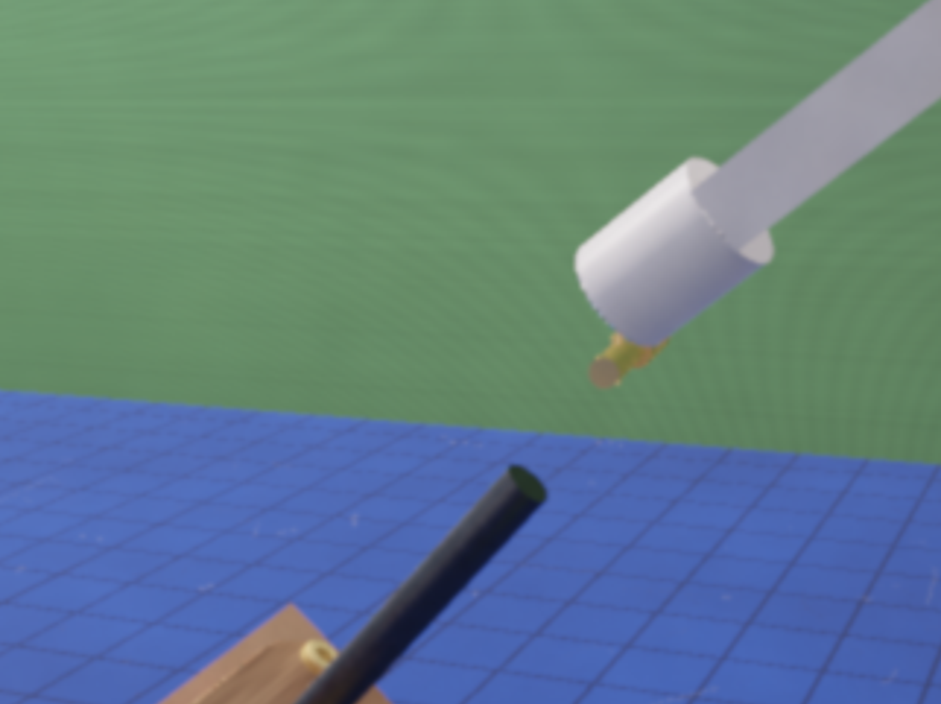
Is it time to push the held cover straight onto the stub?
No. Swing the held cover's tail end 9 degrees left and 8 degrees to the far side, pivoting on its leading end. Shift the held cover 5 mm right and 27 mm to the far side. Then push it straight on.
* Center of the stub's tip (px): (528, 482)
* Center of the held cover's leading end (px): (618, 297)
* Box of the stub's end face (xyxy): [508, 463, 548, 502]
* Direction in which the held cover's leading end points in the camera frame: [-0.69, 0.56, 0.45]
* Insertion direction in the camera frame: [-0.62, 0.71, 0.32]
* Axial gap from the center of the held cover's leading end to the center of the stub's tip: 29 mm
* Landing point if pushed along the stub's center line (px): (396, 543)
